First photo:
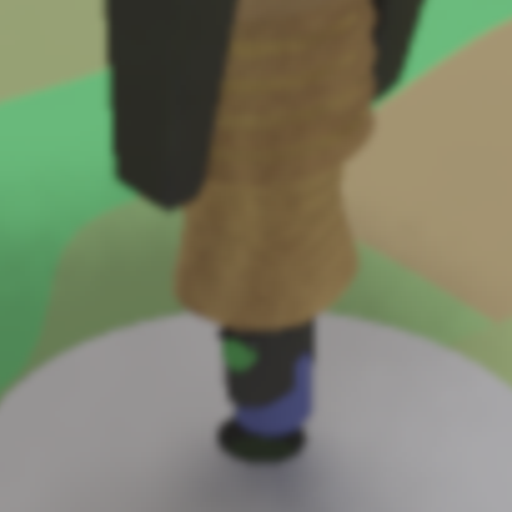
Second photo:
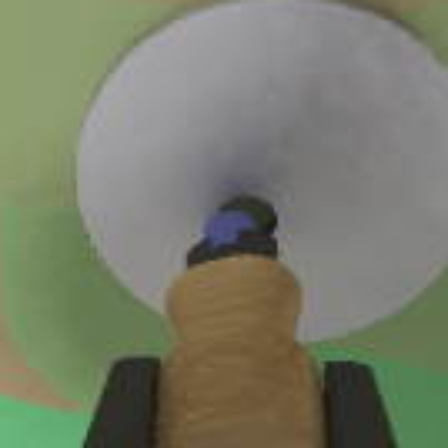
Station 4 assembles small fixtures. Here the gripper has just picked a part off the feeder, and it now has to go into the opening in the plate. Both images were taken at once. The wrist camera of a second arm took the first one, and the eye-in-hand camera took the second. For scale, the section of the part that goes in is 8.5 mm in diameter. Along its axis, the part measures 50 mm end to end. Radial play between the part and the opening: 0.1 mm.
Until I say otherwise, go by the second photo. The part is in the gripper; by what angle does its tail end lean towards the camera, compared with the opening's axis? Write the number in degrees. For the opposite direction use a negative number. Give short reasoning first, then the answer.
If it were straight, the part would be seen about 35° from end-on
It's seen about 38° from end-on
Its tail end leans 38 - 35 = 3° further from the camera, so its leading end points nearer to the camera
So: -3
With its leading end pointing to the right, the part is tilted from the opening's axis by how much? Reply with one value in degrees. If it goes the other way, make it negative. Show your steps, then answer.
Leading end at (230, 231)
30 mm back along its center line: (237, 365)
If it were straight, that would be at (225, 357)
The difference has a component of 11.8 px to the right
At about 7.29 px/mm, that's 11.8 / 7.29 = 1.6 mm
Its tail end leans asin(1.6 / 30) = 3° that way, so its leading end points to the left
So: -3
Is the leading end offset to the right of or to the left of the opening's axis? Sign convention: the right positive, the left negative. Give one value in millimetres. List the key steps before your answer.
Leading end at (230, 231), opening at (246, 221)
Gap along the axis ≈ 1.7 mm
Pushed straight in, it lands at (230, 225)
Its miss has a component of 16.4 px to the left
Scale that way ≈ 6.4 px/mm
Offset = 16.4 / 6.4 = 2.6 mm
So: -2.6
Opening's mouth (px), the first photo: (261, 436)
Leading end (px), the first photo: (273, 410)
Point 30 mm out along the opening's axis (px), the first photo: (270, 186)
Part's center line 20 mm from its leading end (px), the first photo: (265, 247)
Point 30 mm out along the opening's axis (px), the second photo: (244, 345)
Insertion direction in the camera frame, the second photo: [0.03, -0.68, 0.74]
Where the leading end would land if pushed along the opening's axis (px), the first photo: (273, 423)
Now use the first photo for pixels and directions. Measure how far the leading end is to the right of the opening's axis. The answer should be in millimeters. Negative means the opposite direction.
1.2
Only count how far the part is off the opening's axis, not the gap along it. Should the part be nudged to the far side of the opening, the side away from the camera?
No
